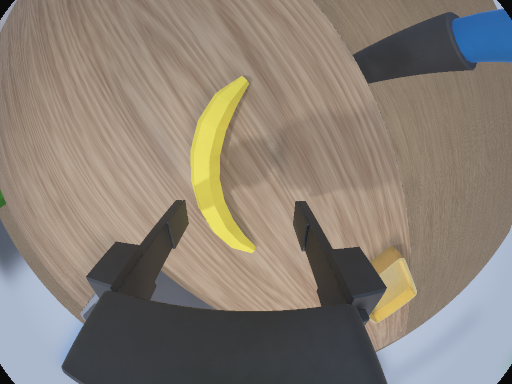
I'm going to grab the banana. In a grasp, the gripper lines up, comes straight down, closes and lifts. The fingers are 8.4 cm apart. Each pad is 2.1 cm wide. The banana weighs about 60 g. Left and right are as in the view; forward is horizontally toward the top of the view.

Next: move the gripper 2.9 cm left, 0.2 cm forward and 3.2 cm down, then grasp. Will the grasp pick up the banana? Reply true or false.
true

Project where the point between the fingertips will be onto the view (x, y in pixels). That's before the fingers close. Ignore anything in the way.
[210, 194]

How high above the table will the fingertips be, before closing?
0.8 cm
